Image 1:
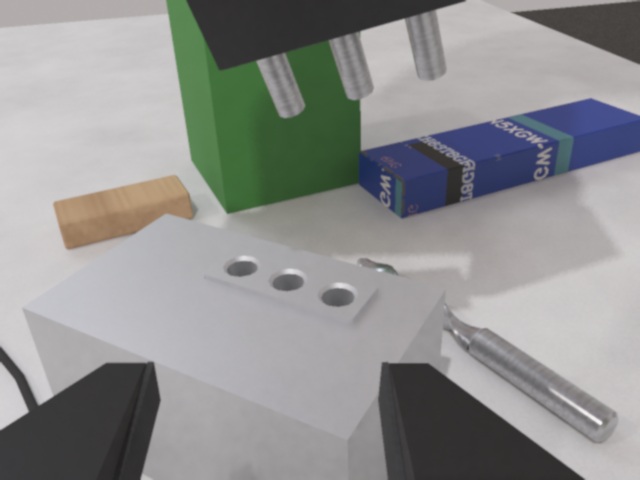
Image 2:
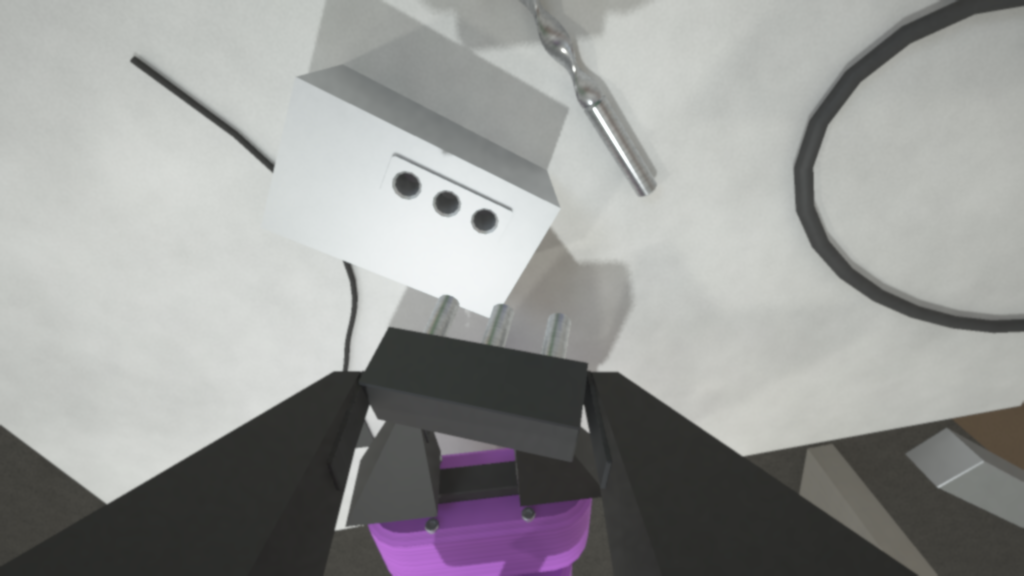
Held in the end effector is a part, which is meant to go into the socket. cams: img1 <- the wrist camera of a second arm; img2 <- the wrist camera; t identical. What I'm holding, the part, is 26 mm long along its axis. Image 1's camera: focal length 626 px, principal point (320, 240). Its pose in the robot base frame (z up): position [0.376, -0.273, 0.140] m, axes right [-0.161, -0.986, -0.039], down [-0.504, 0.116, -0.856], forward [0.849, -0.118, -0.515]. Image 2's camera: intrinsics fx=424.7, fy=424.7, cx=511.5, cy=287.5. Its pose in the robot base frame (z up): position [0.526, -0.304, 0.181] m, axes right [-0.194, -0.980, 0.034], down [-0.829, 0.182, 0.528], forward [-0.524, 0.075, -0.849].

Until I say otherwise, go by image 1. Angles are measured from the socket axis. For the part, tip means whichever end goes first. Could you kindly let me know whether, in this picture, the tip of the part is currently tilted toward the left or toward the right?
The tip is tilted toward the right.
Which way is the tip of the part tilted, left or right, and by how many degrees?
Right, 15 degrees
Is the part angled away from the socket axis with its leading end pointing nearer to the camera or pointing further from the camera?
Further
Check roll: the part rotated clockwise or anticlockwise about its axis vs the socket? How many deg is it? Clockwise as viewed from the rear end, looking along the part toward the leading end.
Anticlockwise, 26°
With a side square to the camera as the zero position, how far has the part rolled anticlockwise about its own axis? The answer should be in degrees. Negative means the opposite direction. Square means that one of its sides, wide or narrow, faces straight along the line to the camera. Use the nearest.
-7
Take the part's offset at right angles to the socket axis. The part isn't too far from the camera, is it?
No, it isn't.
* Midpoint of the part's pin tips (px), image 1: (360, 91)
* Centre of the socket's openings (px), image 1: (288, 279)
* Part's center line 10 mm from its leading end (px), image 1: (343, 37)
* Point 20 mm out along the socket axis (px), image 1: (281, 195)
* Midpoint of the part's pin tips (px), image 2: (503, 311)
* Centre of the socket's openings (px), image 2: (446, 204)
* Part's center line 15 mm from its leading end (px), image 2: (484, 370)
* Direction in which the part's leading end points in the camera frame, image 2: [0.22, -0.71, 0.67]
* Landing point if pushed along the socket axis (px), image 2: (500, 228)
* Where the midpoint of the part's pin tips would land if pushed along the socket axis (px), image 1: (361, 300)
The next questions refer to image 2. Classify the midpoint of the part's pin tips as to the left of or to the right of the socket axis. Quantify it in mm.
Right, 16 mm
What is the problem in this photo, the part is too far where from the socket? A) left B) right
B
